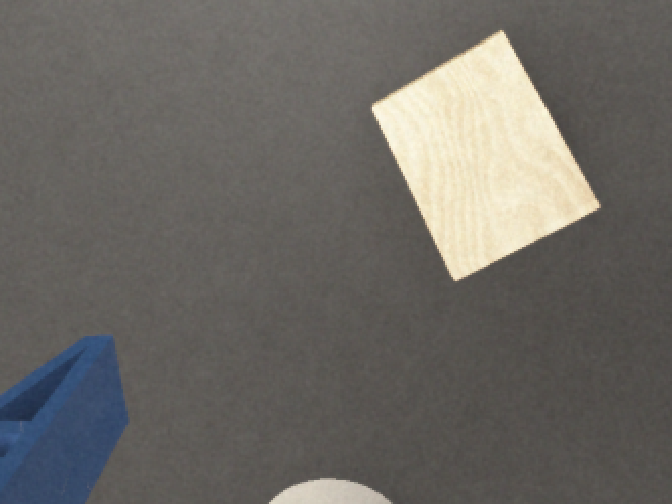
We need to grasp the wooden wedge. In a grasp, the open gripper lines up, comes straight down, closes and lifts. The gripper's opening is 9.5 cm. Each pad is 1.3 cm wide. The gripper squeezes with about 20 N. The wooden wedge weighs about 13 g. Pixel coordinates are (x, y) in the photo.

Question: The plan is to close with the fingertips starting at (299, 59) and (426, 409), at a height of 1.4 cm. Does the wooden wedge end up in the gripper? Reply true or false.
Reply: false
